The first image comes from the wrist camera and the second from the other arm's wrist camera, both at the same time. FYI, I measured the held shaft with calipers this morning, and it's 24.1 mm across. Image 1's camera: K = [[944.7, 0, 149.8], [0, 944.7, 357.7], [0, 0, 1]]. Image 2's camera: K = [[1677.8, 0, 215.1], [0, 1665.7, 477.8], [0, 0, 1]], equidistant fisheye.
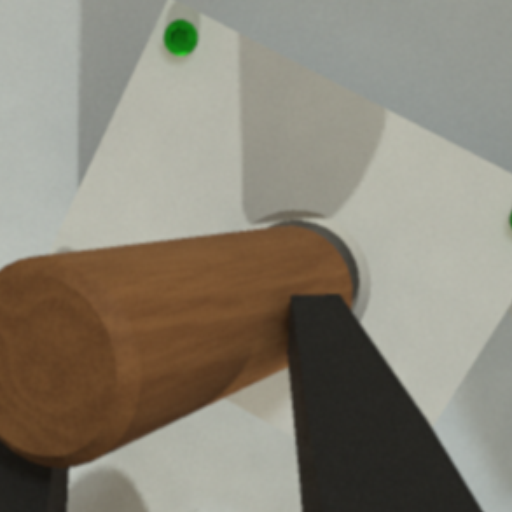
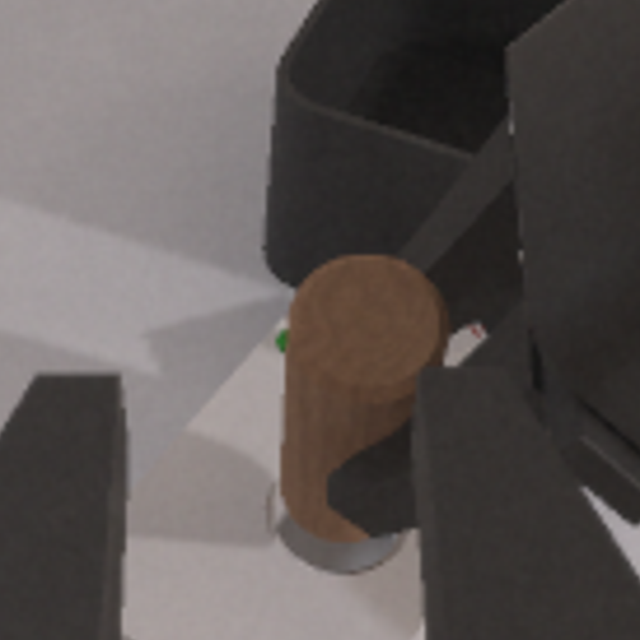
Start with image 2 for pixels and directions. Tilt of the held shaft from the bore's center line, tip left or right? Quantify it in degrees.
0°

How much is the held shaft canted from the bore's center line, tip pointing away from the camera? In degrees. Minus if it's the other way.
17

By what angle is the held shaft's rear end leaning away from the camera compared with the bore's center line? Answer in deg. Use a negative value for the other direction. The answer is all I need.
-17
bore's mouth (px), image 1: [294, 285]
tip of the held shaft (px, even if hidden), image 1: [290, 292]
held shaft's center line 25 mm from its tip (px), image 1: [234, 308]
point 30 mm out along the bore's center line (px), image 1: [282, 309]
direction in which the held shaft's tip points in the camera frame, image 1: [0.48, -0.16, 0.86]
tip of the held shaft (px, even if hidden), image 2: [342, 485]
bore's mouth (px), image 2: [338, 513]
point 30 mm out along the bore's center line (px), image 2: [353, 421]
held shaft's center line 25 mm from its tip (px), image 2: [350, 442]
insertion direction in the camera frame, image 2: [-0.03, 0.57, 0.82]
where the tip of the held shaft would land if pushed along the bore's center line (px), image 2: [338, 513]
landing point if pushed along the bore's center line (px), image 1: [294, 285]
